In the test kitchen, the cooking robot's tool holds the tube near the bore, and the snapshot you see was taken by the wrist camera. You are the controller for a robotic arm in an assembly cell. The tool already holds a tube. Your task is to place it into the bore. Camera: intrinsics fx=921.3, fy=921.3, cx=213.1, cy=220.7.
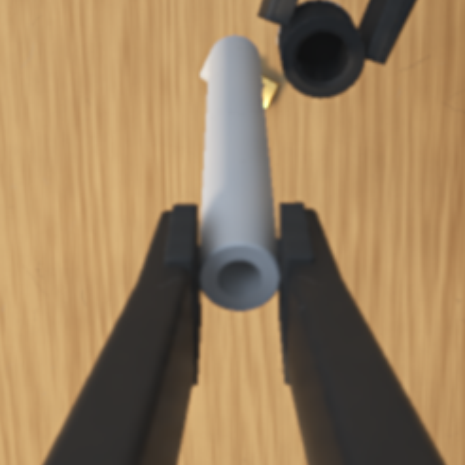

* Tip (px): [234, 60]
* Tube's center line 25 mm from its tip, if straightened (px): [235, 86]
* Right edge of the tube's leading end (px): [260, 55]
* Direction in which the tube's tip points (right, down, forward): [0.01, -0.49, 0.87]
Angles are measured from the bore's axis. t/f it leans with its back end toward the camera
false
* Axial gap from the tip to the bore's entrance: 0.6 mm
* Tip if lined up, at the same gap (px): [323, 59]
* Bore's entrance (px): [323, 58]
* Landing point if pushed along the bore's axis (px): [234, 59]
